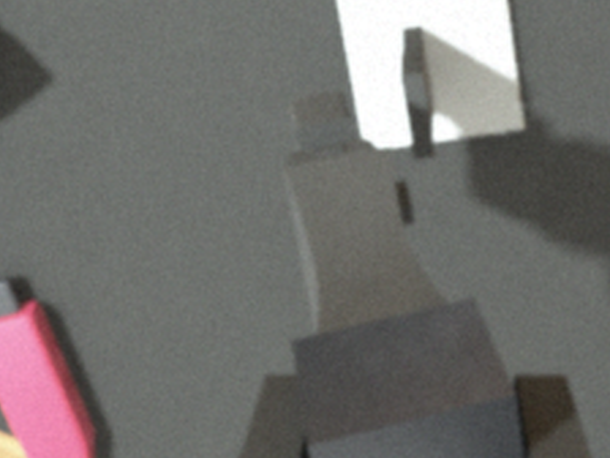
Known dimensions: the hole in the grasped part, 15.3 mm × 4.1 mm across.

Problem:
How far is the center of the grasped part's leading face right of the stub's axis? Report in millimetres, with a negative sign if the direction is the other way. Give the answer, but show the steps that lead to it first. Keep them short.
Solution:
Leading end at [324, 150], stub at [417, 117]
Gap along the axis ≈ 9.5 mm
Pushed straight on, it lands at [329, 124]
Its miss has a component of 86.9 px left
Scale that way ≈ 6.26 px/mm
Offset = 86.9 / 6.26 = 13.9 mm
=> -13.9
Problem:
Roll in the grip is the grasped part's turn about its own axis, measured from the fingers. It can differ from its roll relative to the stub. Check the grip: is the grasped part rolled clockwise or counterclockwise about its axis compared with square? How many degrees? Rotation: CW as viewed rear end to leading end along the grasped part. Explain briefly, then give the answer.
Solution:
Across its leading end, its midline runs from [298, 156] to [351, 145]
Square in the fingers, that would run from [298, 153] to [351, 148]
So it's rolled about 8° counterclockwise
=> counterclockwise, 8 degrees
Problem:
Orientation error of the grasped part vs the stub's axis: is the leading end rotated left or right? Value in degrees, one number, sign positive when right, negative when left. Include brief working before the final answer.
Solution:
Leading end at [324, 150]
50 mm back along its center line: [380, 356]
If it were straight, that would be at [288, 351]
The difference has a component of 92.0 px right
At about 9.11 px/mm, that's 92.0 / 9.11 = 10.1 mm
Its rear end leans asin(10.1 / 50) = 12° that way, so its leading end points left
=> -12
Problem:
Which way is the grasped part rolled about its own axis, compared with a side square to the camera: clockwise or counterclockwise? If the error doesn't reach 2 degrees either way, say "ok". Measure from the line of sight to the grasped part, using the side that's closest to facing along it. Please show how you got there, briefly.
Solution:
Across its leading end, its midline runs from [298, 156] to [351, 145]
Square to the camera, that would run from [299, 158] to [350, 143]
So it's rolled about 5° clockwise
=> clockwise
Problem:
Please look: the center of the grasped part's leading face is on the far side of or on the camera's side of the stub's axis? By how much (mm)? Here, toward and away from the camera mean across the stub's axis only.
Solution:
far side, 2.7 mm
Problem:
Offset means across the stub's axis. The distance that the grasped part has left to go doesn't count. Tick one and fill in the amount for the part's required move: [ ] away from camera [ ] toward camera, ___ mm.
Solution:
Toward camera, 2.7 mm
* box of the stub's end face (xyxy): [399, 73, 435, 160]
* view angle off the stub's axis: 24 degrees
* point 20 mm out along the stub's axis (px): [417, 174]
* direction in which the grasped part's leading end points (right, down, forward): [-0.20, -0.29, 0.93]
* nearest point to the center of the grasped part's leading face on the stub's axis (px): [417, 142]
